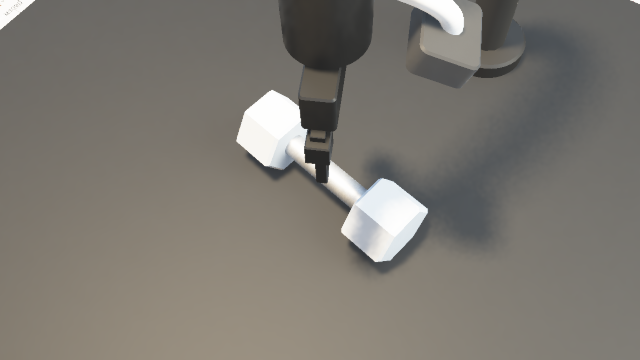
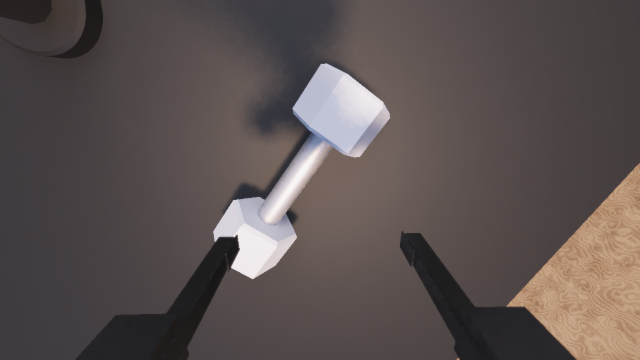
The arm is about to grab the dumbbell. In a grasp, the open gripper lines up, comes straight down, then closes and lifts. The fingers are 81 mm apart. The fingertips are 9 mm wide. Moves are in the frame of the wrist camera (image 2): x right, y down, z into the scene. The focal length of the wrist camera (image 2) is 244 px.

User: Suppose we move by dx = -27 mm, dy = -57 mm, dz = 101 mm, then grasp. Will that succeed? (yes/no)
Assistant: no

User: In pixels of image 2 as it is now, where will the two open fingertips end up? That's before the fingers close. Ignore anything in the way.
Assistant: (246, 151) and (334, 150)
